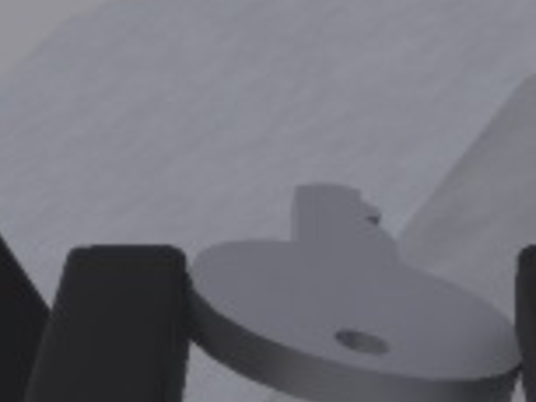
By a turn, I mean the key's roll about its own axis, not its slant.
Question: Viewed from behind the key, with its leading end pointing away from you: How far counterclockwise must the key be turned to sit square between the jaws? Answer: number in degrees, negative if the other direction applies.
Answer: 13.5
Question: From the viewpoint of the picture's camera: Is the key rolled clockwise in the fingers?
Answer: yes
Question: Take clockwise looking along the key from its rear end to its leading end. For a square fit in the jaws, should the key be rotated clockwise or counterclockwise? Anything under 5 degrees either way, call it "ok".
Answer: counterclockwise
